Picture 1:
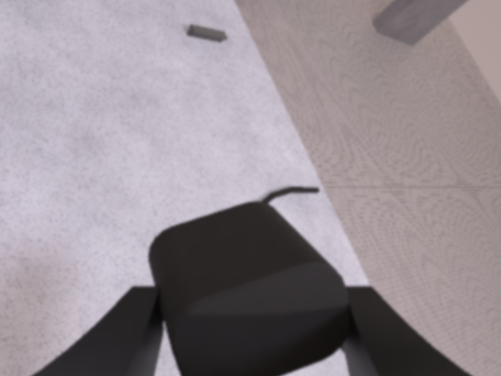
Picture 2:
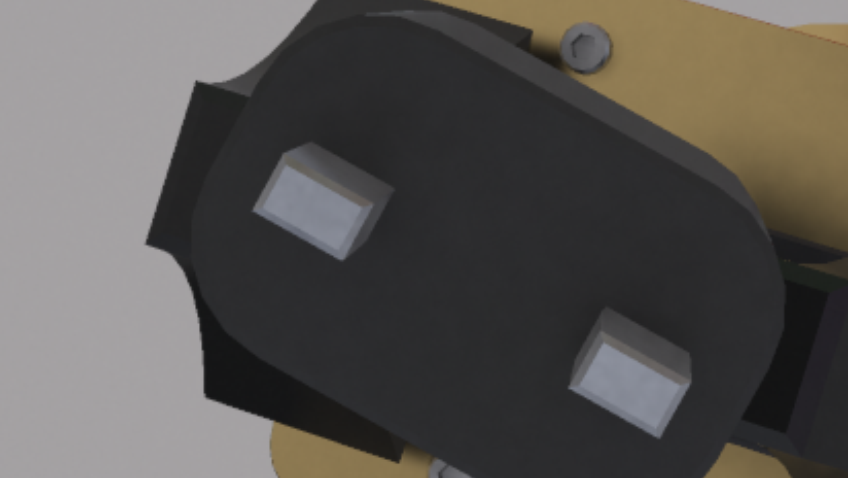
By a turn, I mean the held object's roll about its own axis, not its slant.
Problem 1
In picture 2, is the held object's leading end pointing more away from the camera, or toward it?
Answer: toward
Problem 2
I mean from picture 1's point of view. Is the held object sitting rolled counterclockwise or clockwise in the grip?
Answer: counterclockwise
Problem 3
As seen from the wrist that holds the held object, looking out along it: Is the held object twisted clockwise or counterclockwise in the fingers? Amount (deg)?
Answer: 13° counterclockwise
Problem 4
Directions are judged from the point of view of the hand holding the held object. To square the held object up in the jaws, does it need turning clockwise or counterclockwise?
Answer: clockwise
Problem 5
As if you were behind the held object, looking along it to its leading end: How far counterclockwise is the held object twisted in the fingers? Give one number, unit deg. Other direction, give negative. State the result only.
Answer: 13
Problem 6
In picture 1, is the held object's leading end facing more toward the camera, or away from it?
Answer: away
